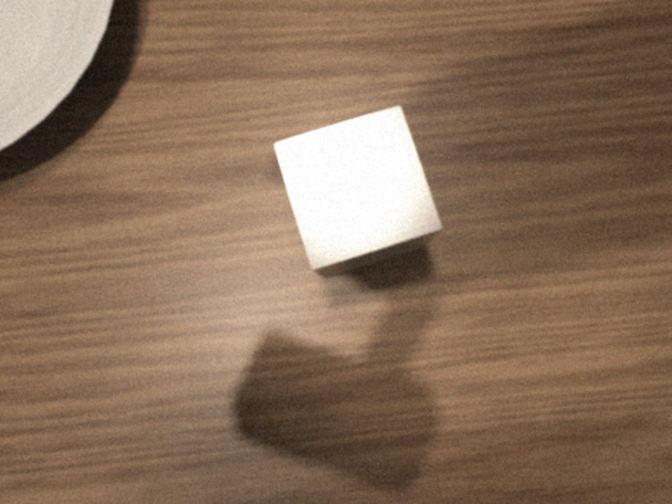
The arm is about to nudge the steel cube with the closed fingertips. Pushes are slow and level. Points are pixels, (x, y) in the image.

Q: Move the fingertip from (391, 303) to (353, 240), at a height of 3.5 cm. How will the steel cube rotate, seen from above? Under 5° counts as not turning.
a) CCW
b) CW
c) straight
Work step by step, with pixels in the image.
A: In the image, it goes mostly up.
The center of mass is at (358, 200). Projected to the push's height, it's at (358, 192).
The push's line passes left of the center of mass.
Pushing up, left of the center of mass, turns it clockwise.
Answer: b
